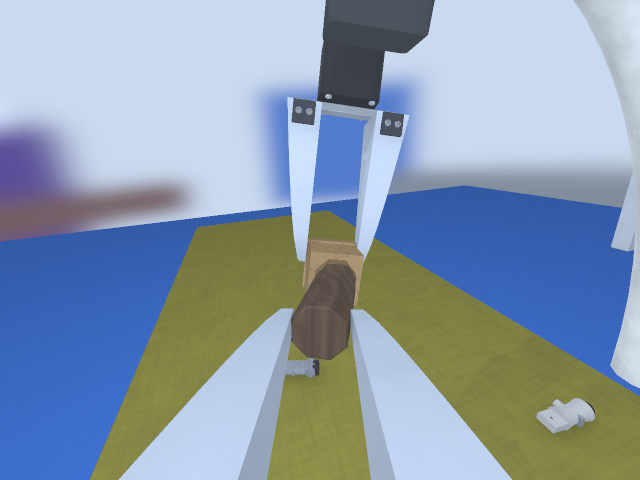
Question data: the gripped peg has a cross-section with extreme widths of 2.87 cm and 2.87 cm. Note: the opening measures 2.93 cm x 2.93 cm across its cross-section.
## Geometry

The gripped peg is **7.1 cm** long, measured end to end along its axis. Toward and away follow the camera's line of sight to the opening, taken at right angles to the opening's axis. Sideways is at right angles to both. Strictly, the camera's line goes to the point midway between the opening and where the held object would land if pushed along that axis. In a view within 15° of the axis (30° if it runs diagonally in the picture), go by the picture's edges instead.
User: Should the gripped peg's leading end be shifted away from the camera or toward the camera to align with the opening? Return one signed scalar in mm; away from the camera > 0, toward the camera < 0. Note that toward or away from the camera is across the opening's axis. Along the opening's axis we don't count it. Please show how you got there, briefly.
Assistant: Tip at [336, 282], opening at [334, 279]
Gap along the axis ≈ 6.3 mm
Pushed straight in, it lands at [334, 279]
Its miss has a component of 0.0 px toward the camera
Scale that way ≈ 1.23 px/mm
Offset = 0.0 / 1.23 = 0.0 mm
Answer: 0.0

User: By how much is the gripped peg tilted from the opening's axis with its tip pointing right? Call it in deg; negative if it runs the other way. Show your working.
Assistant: Tip at [336, 282]
50 mm back along its center line: [325, 314]
If it were straight, that would be at [349, 316]
The difference has a component of 21.9 px left
At about 1.79 px/mm, that's 21.9 / 1.79 = 12.2 mm
Its rear end leans asin(12.2 / 50) = 14° that way, so its tip points right
Answer: 14

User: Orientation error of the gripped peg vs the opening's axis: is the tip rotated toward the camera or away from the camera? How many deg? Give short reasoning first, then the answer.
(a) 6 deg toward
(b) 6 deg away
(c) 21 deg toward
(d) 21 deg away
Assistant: Tip at [336, 282]
50 mm back along its center line: [325, 314]
If it were straight, that would be at [349, 316]
The difference has a component of 8.8 px toward the camera
At about 1.61 px/mm, that's 8.8 / 1.61 = 5.5 mm
Its rear end leans asin(5.5 / 50) = 6° that way, so its tip points away from the camera
Answer: b
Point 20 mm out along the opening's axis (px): [339, 290]
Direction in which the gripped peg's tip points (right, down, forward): [0.18, -0.21, 0.96]
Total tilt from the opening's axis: 16 deg
